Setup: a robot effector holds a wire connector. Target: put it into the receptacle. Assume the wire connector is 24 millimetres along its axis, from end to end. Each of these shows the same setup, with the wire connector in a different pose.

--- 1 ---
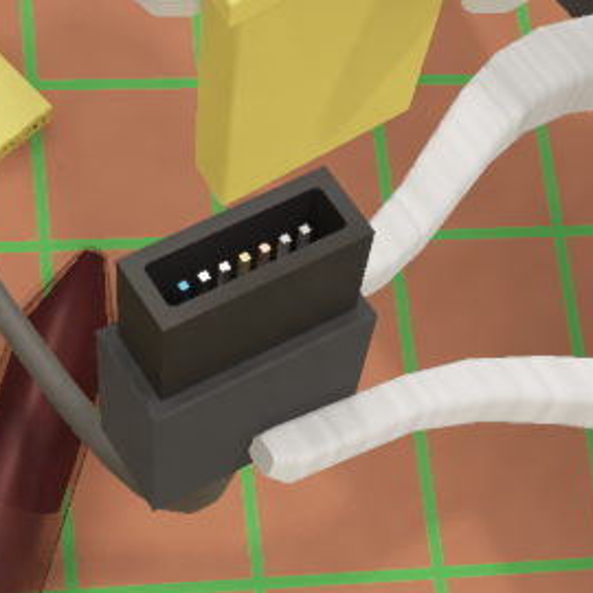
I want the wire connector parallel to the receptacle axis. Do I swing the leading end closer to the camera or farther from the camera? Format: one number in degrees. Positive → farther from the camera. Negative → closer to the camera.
-10.7
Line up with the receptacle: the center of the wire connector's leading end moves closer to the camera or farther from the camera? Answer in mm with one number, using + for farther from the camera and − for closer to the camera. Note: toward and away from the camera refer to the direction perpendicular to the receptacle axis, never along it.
-3.3
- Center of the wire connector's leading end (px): [302, 136]
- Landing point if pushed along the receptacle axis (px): [289, 219]
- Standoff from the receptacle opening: 9.7 mm

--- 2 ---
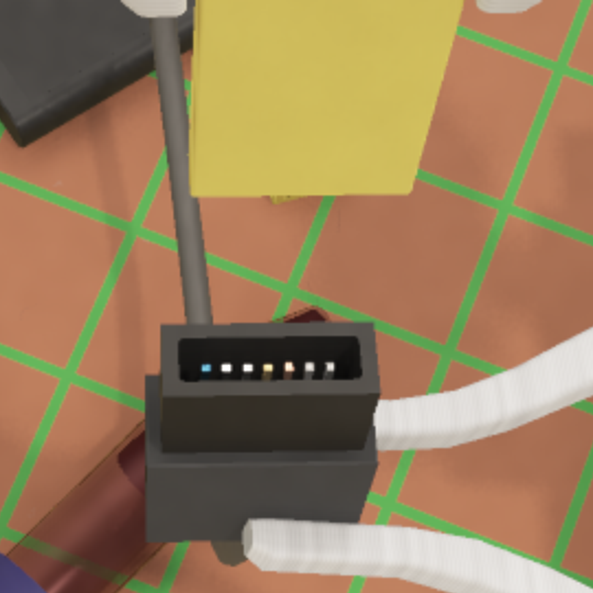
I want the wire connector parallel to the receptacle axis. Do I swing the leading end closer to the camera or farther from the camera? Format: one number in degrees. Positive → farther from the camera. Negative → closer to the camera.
0.0
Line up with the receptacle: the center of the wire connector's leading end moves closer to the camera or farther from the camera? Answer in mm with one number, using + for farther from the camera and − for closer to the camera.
0.0
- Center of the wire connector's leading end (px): [298, 174]
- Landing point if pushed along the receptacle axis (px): [269, 358]
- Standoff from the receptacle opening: 25.1 mm

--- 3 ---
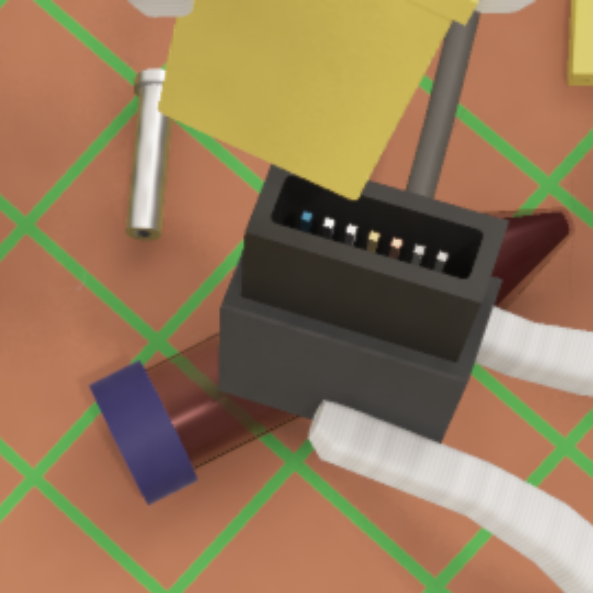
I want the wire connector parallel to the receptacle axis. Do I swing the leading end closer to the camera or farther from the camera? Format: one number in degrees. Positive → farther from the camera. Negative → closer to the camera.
-2.7
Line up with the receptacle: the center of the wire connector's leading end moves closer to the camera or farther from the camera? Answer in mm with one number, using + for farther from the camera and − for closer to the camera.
-0.8
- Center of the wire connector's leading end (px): [266, 134]
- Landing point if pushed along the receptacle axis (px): [260, 204]
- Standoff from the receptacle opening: 9.3 mm

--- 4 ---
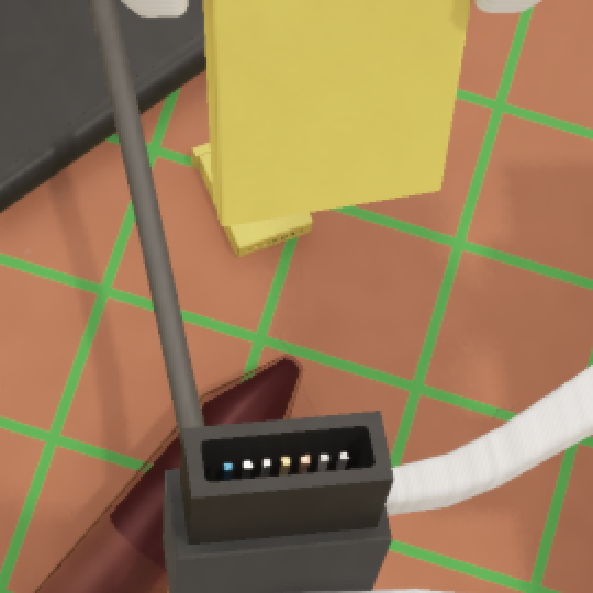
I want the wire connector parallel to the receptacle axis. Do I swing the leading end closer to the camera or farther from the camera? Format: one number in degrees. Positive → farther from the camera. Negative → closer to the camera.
3.5
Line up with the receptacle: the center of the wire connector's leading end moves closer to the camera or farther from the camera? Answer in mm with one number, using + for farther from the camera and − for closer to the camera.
-2.3
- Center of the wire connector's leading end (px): [325, 190]
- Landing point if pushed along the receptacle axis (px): [280, 432]
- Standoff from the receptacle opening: 35.8 mm
